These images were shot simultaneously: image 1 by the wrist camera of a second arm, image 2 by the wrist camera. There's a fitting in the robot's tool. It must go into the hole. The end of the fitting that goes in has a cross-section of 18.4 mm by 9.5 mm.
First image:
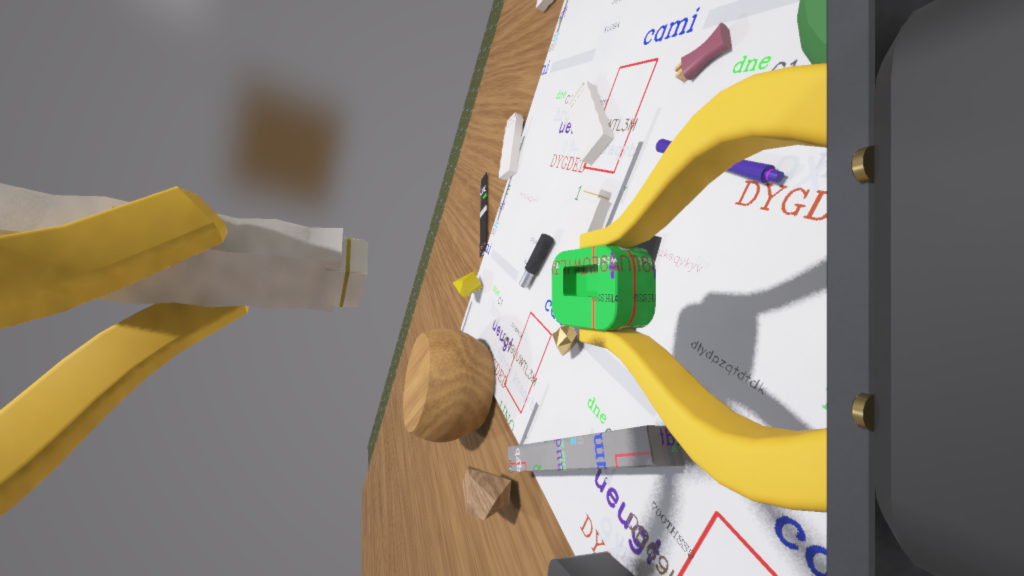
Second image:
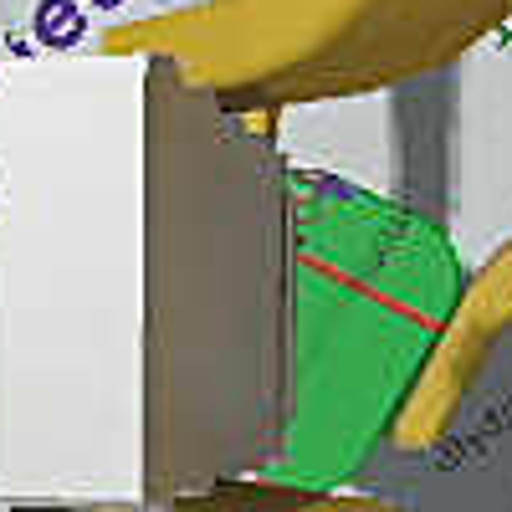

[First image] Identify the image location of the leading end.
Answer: (363, 275)
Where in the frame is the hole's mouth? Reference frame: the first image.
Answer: (579, 280)
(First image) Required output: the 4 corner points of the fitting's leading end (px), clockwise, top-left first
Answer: (367, 241), (367, 273), (358, 306), (359, 277)
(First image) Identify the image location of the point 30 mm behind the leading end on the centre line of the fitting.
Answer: (217, 263)
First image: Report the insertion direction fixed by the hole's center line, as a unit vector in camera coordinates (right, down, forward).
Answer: [0.89, 0.00, 0.45]
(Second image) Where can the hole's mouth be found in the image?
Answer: (285, 321)
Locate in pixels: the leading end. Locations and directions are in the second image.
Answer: (241, 310)
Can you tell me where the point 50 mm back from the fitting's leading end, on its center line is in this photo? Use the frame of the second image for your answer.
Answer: (123, 288)
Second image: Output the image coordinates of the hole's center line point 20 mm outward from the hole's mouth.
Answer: (275, 323)
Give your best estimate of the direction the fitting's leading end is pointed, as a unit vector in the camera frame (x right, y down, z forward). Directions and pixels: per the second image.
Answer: [0.35, 0.01, 0.94]
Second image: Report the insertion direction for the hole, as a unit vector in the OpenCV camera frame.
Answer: [0.29, -0.03, 0.96]
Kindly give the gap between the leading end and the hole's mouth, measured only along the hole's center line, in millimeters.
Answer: 69 mm
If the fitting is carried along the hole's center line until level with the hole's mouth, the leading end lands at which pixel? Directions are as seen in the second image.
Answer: (286, 306)
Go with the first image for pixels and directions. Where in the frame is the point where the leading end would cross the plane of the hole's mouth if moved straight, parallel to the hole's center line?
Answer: (582, 278)
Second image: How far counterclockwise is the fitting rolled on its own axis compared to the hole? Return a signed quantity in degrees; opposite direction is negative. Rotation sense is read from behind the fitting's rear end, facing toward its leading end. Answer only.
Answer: 28
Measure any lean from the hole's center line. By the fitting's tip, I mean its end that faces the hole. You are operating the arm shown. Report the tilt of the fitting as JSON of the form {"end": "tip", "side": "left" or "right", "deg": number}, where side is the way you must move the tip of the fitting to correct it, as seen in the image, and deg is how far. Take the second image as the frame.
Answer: {"end": "tip", "side": "left", "deg": 4}
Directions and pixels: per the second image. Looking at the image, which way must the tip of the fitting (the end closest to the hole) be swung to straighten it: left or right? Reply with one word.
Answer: left
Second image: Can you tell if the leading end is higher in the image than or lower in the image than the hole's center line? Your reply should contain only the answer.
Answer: Higher
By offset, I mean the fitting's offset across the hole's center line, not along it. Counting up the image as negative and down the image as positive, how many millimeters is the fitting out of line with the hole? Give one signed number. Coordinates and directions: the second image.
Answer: -2 mm
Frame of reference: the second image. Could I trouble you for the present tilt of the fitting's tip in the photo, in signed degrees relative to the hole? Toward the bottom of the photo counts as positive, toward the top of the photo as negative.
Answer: +2°
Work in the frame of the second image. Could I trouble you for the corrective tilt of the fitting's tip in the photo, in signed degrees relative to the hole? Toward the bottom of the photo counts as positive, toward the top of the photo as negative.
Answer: -2°
